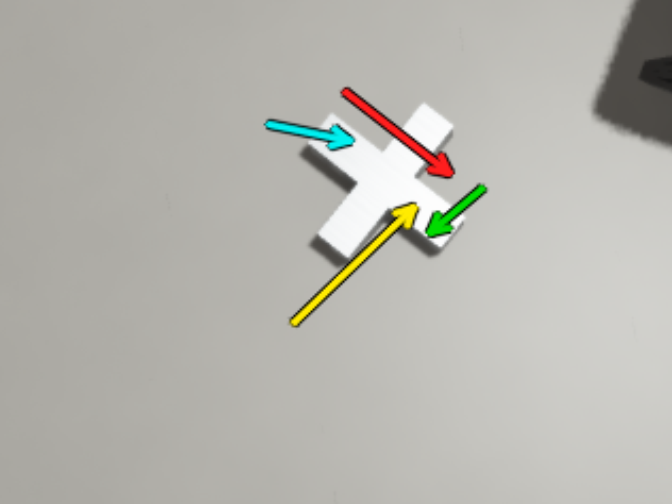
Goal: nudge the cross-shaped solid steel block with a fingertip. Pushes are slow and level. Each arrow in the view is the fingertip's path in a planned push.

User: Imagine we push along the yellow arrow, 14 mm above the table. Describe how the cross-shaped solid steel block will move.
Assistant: It slides, and turns counterclockwise by about 30° (seen from above).
